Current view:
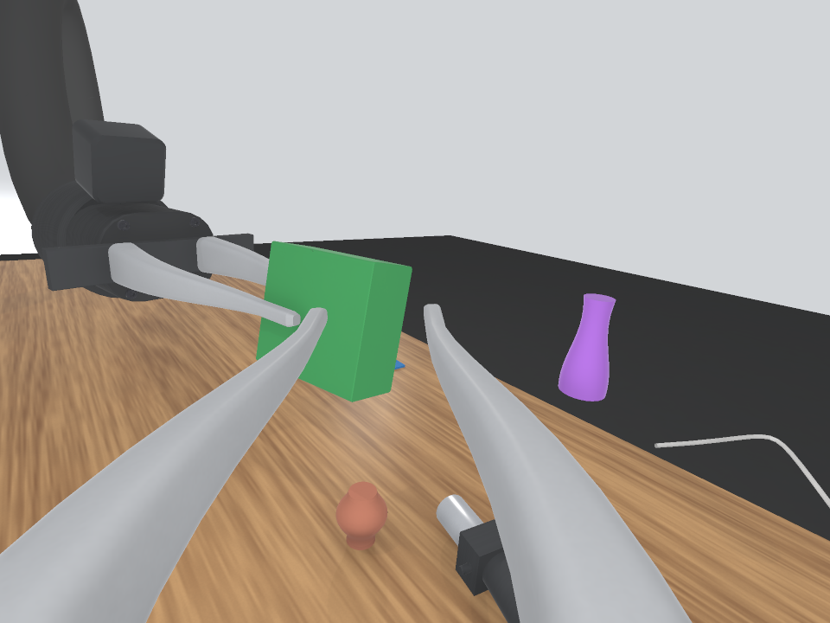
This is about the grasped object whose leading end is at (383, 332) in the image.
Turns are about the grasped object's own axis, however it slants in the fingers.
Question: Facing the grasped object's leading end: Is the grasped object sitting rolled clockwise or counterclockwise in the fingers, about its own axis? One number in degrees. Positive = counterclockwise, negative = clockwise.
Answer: -11

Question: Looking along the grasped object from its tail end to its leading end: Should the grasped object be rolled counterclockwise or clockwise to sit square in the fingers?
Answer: Clockwise
